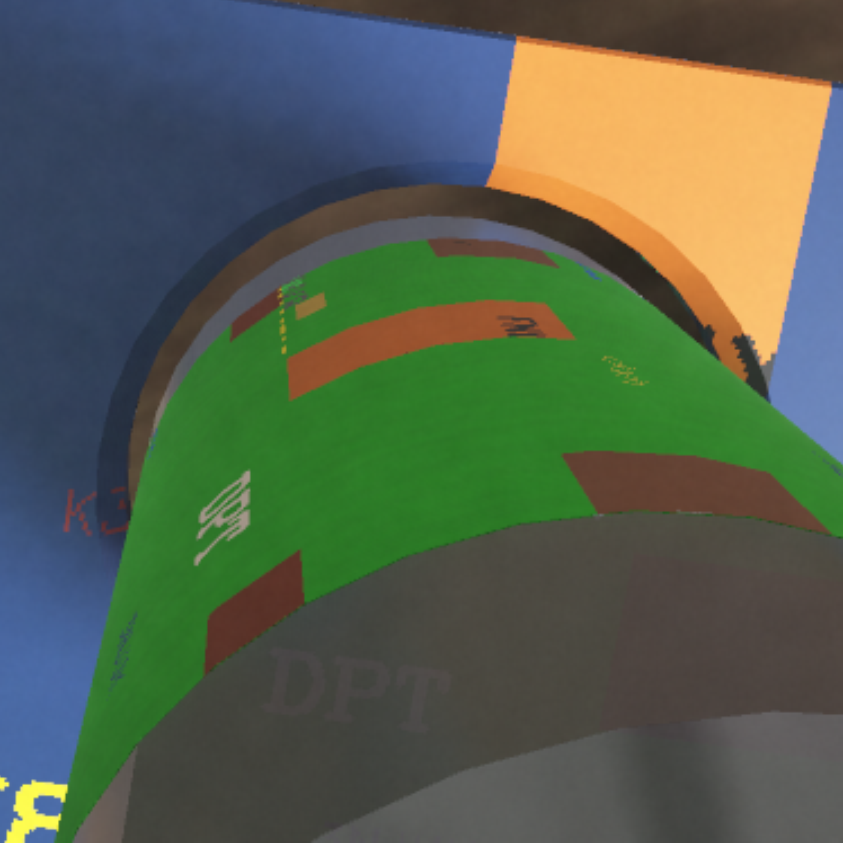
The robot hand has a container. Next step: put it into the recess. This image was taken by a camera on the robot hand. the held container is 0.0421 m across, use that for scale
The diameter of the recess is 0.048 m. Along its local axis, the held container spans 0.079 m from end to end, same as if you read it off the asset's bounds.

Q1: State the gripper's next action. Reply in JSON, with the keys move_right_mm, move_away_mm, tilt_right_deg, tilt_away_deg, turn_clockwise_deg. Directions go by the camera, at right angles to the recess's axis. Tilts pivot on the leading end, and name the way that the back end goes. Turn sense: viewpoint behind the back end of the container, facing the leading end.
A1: {"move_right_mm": 0.5, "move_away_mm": 1.8, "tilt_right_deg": 0, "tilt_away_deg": 0, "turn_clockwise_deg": 0}
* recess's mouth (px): (438, 500)
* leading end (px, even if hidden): (427, 488)
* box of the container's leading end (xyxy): [173, 238, 682, 722]
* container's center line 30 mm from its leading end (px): (501, 713)
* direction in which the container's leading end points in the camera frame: [0.00, -0.16, 0.99]
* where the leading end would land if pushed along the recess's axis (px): (425, 481)
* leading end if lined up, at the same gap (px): (441, 507)
